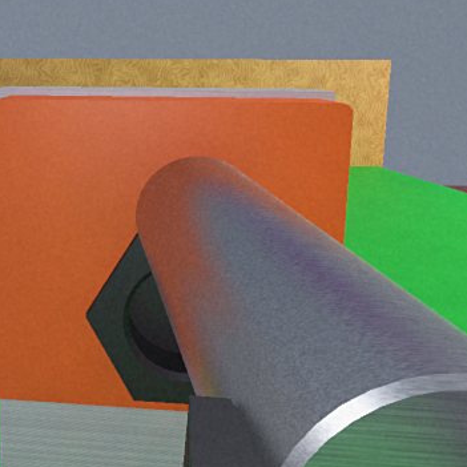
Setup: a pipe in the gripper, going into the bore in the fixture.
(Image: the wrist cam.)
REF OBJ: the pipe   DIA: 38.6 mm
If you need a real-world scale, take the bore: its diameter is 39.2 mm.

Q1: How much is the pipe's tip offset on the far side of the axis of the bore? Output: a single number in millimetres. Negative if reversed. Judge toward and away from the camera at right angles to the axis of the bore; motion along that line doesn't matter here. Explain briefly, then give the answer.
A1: Tip at (196, 215), bore at (186, 322)
Gap along the axis ≈ 8.1 mm
Pushed straight in, it lands at (193, 209)
Its miss has a component of 106.0 px nearer to the camera
Scale that way ≈ 2.9 px/mm
Offset = 106.0 / 2.9 = 36.6 mm
Final answer: -36.6

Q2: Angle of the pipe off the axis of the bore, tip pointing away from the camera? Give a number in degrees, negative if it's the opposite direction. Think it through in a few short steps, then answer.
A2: If it were straight, the pipe would be seen about 16° from end-on
It's seen about 19° from end-on
Its tail end leans 19 - 16 = 3° further from the camera, so its tip points nearer to the camera
Final answer: -3

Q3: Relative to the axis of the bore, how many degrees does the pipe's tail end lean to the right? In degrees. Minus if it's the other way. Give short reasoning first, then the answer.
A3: Tip at (196, 215)
50 mm back along its center line: (240, 273)
If it were straight, that would be at (223, 270)
The difference has a component of 14.5 px to the right
At about 4.35 px/mm, that's 14.5 / 4.35 = 3.3 mm
Its tail end leans asin(3.3 / 50) = 4° that way, so its tip points to the left
Final answer: +4

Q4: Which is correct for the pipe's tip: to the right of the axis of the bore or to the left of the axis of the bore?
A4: Right

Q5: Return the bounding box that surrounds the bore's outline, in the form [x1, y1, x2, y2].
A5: [129, 267, 246, 376]

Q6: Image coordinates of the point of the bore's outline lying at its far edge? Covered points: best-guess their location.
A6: (205, 374)

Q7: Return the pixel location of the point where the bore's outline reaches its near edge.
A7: (168, 269)
